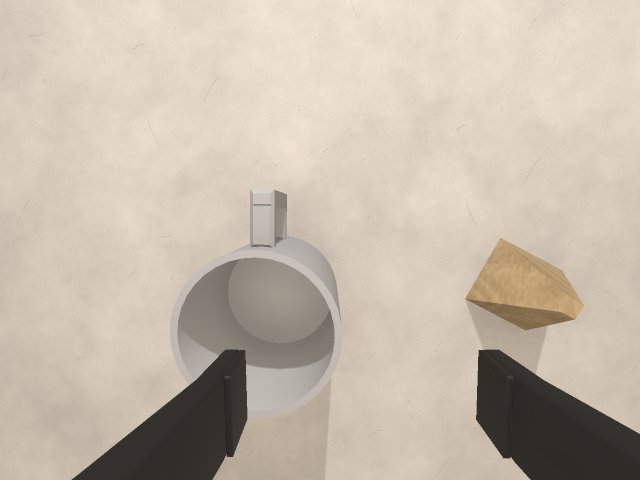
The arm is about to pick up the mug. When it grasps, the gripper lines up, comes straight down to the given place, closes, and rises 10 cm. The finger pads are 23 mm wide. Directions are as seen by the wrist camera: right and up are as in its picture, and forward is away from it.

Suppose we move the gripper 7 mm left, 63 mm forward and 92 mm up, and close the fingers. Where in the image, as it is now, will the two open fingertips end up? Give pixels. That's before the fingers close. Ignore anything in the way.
(260, 146) and (402, 144)

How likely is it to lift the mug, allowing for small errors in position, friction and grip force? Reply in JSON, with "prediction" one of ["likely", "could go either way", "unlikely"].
{"prediction": "unlikely"}

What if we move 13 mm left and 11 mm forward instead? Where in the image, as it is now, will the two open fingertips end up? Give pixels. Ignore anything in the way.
(217, 370) and (424, 370)

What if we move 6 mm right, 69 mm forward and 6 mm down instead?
(288, 337) and (426, 337)
